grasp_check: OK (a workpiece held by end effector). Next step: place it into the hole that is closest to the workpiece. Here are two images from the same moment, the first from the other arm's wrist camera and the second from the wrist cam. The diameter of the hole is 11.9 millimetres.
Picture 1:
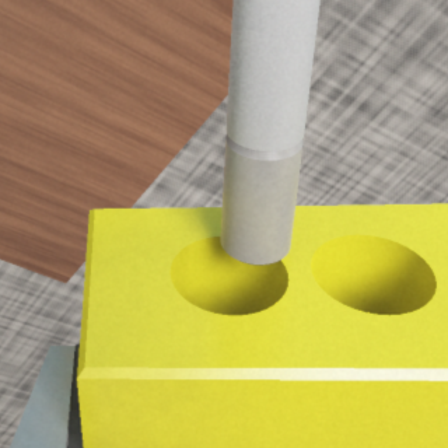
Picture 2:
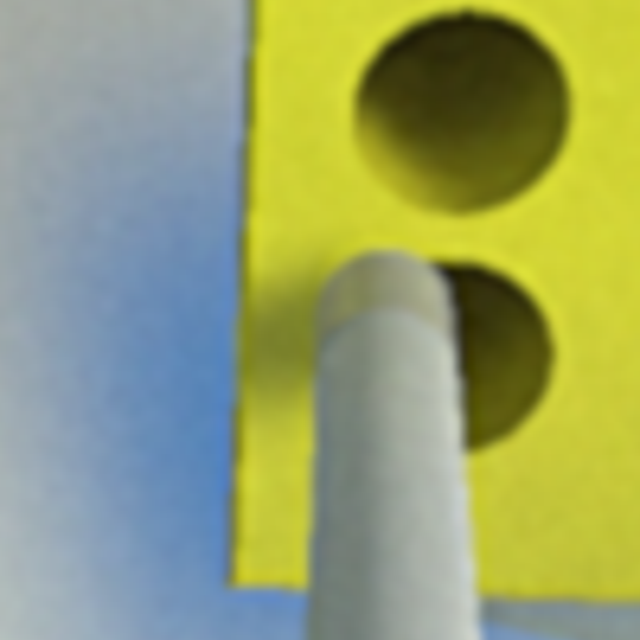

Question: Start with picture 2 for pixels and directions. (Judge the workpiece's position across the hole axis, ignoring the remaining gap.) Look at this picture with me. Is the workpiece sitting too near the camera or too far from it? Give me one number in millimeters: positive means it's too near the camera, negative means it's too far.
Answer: +3.4 mm
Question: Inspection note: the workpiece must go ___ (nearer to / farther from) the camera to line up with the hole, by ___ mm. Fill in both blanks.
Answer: Farther from, 3.4 mm
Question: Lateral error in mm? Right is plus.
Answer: -3.3 mm
